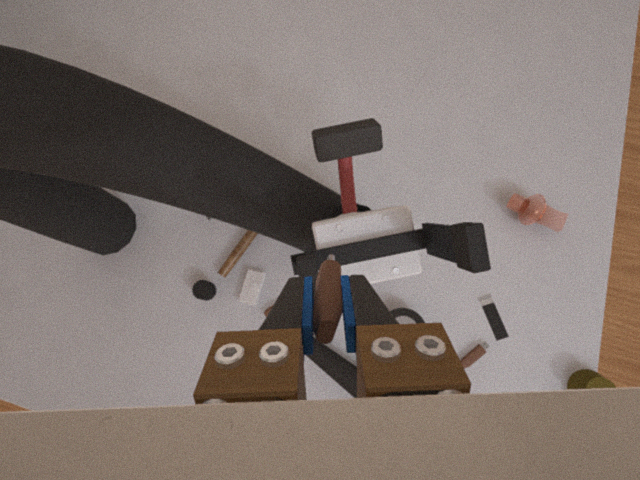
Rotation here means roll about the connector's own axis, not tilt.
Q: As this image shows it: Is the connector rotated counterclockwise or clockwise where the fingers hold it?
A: Clockwise
